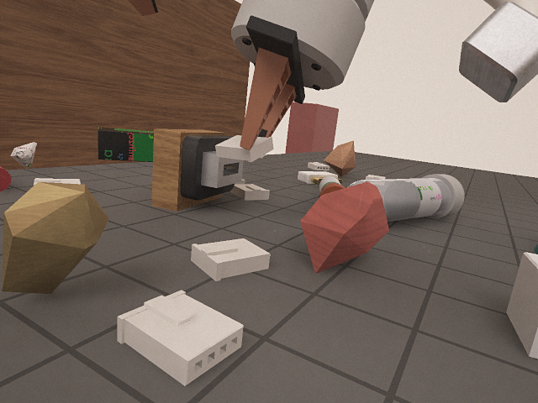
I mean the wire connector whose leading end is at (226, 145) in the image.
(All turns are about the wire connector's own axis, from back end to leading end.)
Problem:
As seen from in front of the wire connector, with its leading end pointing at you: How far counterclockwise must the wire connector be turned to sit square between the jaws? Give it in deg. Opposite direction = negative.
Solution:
+29.3
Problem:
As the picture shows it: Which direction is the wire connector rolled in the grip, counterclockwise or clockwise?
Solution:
counterclockwise
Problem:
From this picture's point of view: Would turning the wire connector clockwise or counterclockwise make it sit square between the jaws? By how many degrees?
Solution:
clockwise, 29.3°
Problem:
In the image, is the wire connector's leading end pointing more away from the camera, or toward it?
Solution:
away
